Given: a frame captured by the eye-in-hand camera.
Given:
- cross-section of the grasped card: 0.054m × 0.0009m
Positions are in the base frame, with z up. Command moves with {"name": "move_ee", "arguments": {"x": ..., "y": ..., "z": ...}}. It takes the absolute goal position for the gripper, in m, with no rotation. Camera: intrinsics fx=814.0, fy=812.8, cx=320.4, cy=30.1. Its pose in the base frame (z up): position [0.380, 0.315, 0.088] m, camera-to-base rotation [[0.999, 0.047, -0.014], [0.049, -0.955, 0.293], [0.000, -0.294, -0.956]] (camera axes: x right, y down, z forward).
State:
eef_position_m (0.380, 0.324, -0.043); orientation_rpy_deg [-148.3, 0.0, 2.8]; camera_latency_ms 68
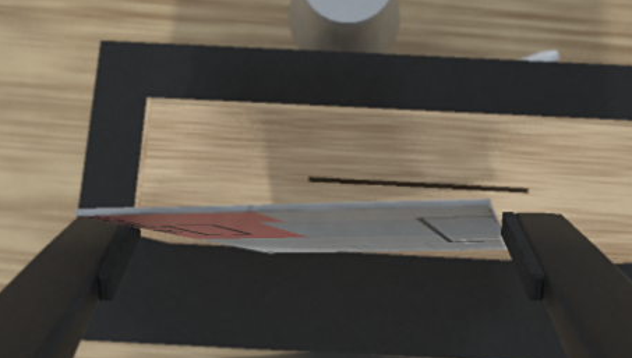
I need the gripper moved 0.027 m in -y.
{"name": "move_ee", "arguments": {"x": 0.380, "y": 0.297, "z": -0.043}}
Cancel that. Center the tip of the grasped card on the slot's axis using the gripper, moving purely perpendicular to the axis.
{"name": "move_ee", "arguments": {"x": 0.389, "y": 0.341, "z": -0.043}}
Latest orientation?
[-148.3, 0.0, 2.8]
